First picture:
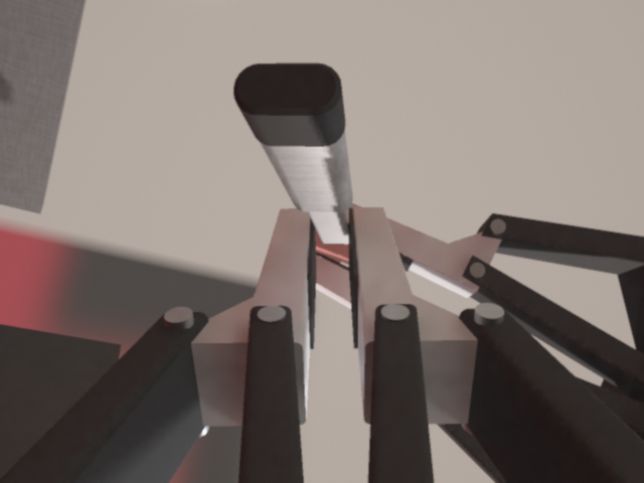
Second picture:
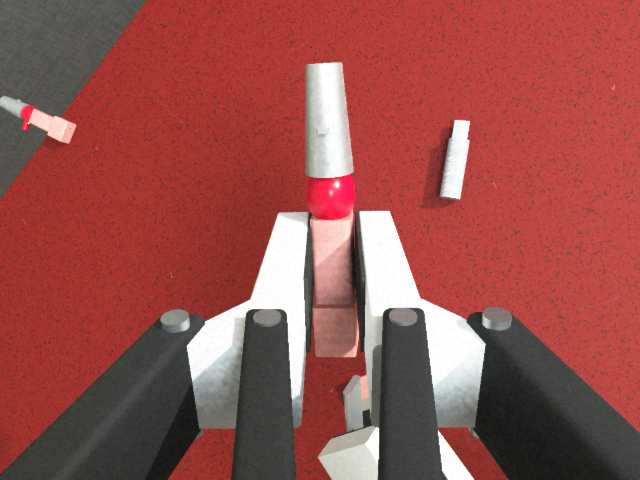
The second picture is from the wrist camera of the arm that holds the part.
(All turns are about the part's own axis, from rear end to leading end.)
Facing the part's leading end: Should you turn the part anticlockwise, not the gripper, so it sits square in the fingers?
no
